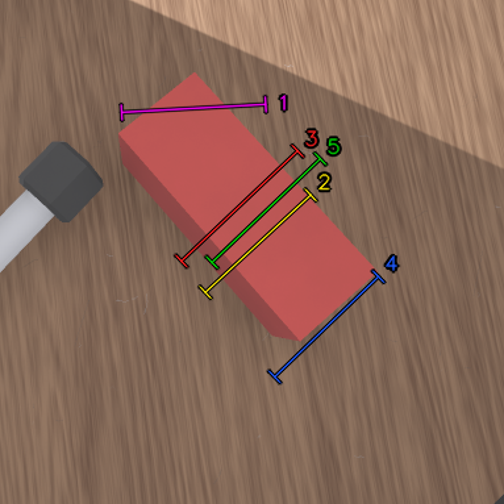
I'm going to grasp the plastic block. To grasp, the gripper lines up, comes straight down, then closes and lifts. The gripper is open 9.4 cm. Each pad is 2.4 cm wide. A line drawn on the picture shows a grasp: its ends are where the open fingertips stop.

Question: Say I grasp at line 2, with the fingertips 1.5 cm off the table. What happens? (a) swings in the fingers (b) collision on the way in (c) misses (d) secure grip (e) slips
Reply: d
